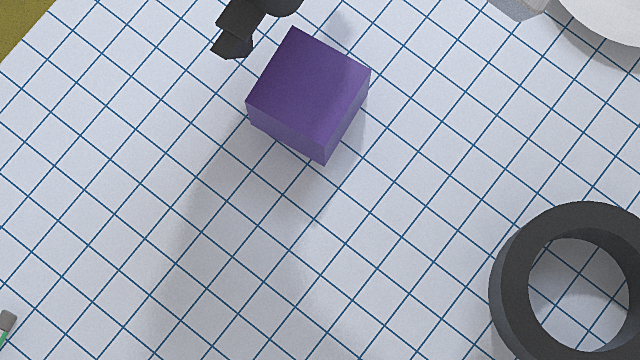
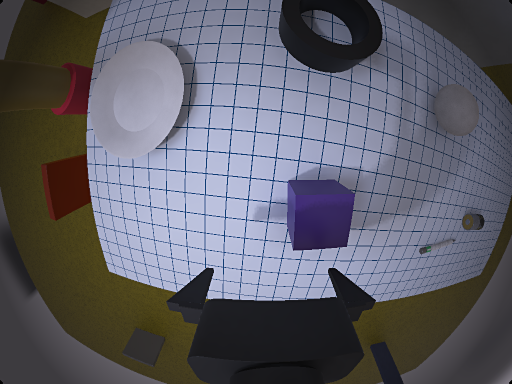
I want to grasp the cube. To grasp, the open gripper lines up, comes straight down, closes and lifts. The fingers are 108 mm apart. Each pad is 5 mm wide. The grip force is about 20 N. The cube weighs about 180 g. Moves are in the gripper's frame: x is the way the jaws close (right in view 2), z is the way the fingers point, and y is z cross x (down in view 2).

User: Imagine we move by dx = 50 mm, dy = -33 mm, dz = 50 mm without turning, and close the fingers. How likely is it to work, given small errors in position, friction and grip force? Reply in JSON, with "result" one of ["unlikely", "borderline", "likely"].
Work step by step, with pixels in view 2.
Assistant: Open fingertips: [267, 217] and [359, 216]
Their height above the table: 31 mm
Way in: clear.
The fingers overlap it by 27 mm from their tips.
Width at the pads: 57 mm
Once gripped, the pads press on it head-on.
Weight: about 180 g
Center of mass: [316, 212], 6 mm horizontally from the middle of where it's gripped
The pads can hold that.
Answer: {"result": "likely"}

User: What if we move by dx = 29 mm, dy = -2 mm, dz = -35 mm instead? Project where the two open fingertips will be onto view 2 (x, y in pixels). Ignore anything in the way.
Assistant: [241, 296] and [370, 288]

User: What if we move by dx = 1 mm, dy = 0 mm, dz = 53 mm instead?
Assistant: [224, 241] and [316, 241]

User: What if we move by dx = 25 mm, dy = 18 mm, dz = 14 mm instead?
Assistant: [242, 276] and [343, 273]

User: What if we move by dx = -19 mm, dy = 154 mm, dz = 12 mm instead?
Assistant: [215, 340] and [290, 342]

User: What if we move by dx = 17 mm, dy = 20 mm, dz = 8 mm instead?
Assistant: [233, 280] and [337, 278]

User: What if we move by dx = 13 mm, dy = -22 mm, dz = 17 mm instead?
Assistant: [228, 241] and [339, 241]

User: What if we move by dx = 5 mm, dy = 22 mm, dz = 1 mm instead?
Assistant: [221, 286] and [328, 285]

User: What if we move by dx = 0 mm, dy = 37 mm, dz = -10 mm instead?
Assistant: [216, 302] and [323, 302]
